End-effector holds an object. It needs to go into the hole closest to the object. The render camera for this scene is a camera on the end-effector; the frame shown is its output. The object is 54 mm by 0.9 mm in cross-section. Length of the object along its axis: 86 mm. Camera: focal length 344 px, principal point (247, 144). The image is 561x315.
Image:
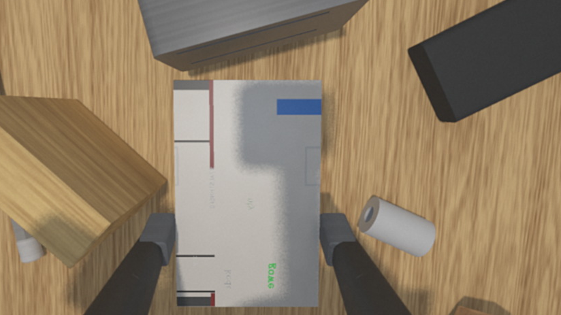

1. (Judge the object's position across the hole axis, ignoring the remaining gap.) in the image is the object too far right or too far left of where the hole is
too far left

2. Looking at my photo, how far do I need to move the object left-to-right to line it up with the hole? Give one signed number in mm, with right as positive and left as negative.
+6 mm

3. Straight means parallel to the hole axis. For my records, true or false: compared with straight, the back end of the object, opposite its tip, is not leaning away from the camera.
True

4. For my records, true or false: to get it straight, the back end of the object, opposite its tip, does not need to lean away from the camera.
False

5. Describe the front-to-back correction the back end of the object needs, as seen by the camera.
Leaning away from the camera

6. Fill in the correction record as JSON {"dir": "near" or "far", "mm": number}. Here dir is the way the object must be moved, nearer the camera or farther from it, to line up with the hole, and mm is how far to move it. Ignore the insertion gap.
{"dir": "near", "mm": 3}

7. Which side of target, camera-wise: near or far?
Far.

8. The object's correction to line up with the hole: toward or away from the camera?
Toward

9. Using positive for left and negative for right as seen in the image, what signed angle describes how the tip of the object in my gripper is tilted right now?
-14.5°

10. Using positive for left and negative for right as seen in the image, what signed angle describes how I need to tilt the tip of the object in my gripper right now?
14.5°

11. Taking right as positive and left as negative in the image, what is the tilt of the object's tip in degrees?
14.5°
